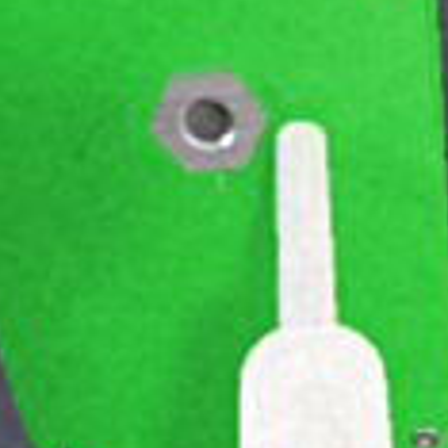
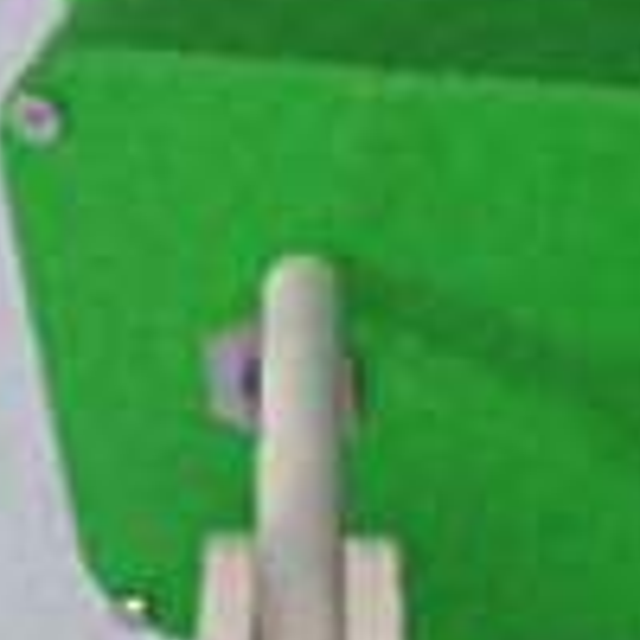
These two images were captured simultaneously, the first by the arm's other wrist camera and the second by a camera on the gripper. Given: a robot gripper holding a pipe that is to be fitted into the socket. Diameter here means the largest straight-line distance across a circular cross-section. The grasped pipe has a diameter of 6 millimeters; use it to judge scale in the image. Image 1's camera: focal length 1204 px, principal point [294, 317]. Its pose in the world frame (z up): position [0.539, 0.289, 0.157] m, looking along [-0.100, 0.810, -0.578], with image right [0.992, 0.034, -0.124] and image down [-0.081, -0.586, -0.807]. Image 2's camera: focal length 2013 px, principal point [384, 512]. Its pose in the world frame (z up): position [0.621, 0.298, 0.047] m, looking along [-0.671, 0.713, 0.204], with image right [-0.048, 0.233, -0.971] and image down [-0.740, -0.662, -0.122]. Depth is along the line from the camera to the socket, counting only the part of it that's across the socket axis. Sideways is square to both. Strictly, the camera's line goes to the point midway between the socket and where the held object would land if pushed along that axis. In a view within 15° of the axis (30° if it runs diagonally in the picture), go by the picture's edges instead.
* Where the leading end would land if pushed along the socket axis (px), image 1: [300, 137]
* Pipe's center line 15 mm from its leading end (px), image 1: [304, 227]
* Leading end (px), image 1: [300, 140]
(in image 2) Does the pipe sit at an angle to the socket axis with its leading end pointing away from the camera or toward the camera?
Away
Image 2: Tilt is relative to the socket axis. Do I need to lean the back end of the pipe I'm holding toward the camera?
No.
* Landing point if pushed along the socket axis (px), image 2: [306, 279]
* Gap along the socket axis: 0.10 cm
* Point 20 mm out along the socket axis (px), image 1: [191, 204]
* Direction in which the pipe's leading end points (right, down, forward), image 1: [-0.02, -0.77, 0.64]
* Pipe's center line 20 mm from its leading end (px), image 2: [302, 442]
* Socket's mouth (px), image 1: [207, 122]
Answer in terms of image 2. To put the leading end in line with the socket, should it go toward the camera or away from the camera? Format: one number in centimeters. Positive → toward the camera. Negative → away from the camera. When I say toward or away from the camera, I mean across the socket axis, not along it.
-1.17
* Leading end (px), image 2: [303, 286]
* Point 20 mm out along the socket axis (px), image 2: [210, 543]
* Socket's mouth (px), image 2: [279, 385]
